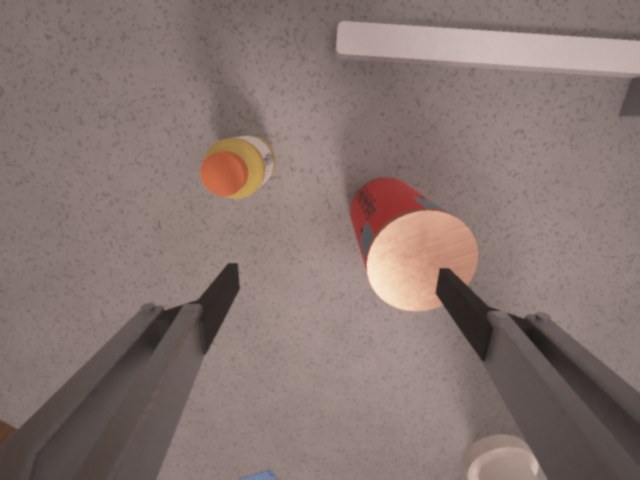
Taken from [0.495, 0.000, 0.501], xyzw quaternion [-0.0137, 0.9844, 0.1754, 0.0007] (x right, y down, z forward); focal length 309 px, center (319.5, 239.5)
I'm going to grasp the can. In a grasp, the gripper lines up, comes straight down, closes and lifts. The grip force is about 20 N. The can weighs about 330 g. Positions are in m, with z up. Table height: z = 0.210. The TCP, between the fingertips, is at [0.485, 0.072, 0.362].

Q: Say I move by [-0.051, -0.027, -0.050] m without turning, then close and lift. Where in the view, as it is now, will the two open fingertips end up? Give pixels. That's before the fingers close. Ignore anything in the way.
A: [337, 203] and [497, 207]

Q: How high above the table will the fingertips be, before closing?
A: 0.102 m

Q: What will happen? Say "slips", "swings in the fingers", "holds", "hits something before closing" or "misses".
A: slips

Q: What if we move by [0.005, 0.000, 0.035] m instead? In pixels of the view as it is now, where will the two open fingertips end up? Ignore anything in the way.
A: [205, 316] and [456, 322]

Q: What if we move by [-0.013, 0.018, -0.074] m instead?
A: [282, 253] and [416, 256]

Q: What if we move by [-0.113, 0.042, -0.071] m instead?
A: [412, 287] and [543, 290]

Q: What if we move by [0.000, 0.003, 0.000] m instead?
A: [239, 281] and [436, 285]
